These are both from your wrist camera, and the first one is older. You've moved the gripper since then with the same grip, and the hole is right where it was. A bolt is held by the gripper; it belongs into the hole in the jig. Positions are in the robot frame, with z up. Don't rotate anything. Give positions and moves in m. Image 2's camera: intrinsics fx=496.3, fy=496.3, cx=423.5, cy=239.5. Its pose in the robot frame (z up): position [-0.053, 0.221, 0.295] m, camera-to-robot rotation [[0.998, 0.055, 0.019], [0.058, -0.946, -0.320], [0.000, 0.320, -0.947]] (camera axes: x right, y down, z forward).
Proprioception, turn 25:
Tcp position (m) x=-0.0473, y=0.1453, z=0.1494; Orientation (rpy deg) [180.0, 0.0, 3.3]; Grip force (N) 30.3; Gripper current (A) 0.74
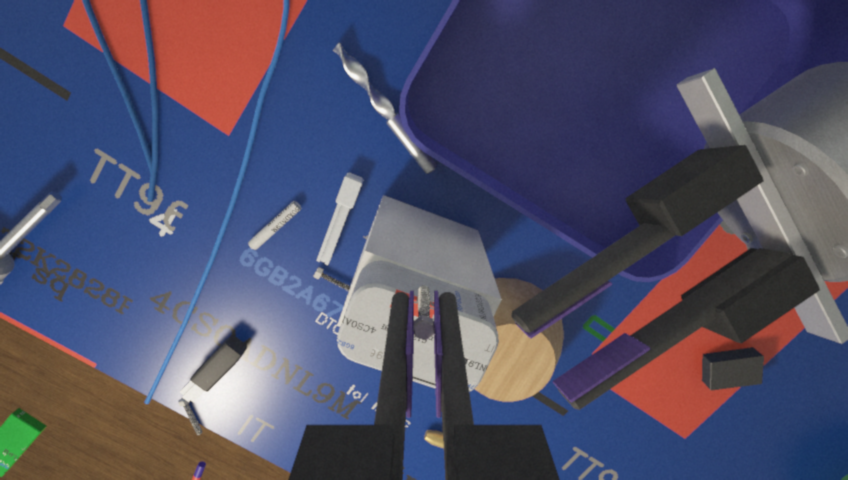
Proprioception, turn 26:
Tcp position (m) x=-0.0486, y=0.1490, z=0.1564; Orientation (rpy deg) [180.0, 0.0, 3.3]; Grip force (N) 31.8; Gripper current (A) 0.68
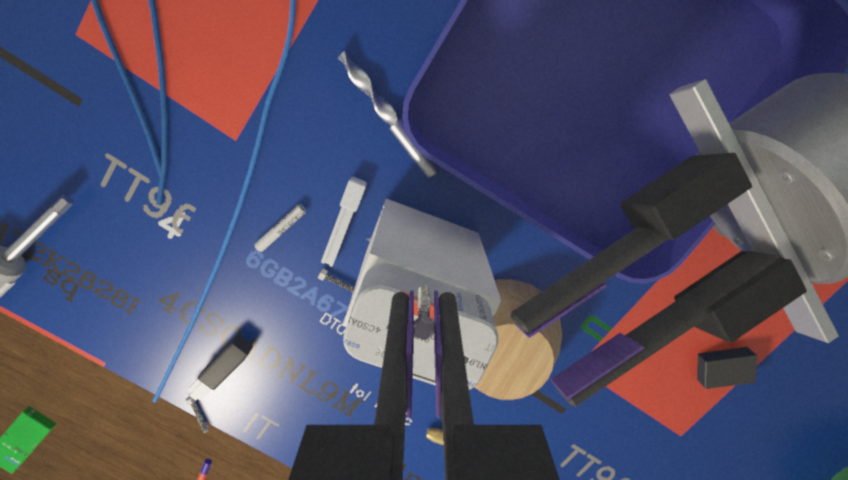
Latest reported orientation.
[180.0, 0.0, 3.3]
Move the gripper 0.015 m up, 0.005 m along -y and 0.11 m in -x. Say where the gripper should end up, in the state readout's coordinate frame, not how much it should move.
x=-0.1586, y=0.1440, z=0.1714
